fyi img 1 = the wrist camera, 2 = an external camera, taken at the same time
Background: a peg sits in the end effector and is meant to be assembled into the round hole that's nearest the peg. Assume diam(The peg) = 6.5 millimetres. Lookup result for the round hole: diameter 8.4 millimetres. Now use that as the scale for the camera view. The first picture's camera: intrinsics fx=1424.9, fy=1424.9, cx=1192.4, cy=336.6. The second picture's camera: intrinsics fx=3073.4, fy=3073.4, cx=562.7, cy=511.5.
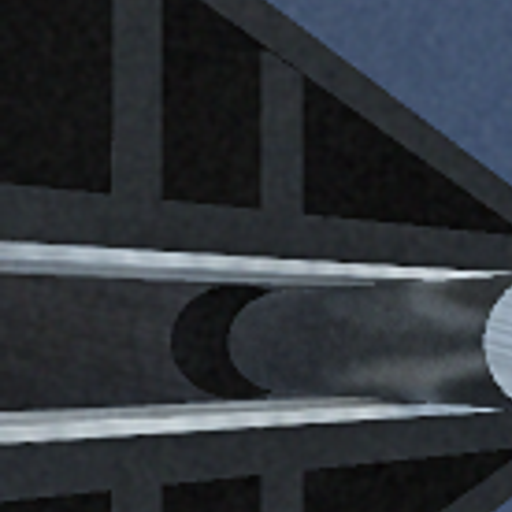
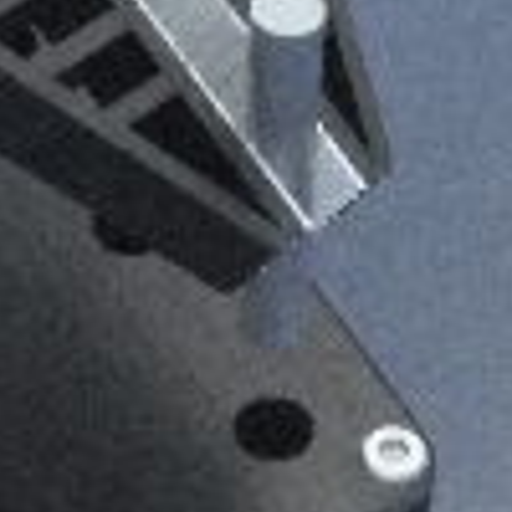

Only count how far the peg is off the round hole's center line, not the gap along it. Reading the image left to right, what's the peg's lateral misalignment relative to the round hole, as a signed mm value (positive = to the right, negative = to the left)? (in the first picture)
-0.9 mm

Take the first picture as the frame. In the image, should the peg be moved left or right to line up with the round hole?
Right

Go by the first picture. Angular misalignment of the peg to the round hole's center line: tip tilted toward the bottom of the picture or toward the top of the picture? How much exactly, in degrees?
0°

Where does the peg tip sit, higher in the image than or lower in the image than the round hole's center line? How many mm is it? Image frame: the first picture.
0.0 mm
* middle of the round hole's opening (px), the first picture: (240, 341)
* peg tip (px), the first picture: (286, 341)
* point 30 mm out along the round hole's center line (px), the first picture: (381, 341)
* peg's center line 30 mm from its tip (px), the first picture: (462, 342)
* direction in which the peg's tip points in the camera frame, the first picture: [-0.73, 0.00, 0.68]
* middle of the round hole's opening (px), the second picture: (274, 428)
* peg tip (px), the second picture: (272, 325)
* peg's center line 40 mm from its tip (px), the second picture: (287, 22)
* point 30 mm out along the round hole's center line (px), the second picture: (284, 225)
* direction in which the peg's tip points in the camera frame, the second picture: [-0.11, 0.61, 0.79]
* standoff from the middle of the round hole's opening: 15.1 mm
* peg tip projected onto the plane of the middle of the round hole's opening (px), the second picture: (267, 423)
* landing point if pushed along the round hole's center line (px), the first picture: (224, 341)

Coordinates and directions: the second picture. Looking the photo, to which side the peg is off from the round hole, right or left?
Left

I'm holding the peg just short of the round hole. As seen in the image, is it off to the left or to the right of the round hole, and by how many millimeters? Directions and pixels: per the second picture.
To the left, 0.7 mm

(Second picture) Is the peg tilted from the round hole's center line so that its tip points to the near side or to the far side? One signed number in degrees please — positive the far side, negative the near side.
0
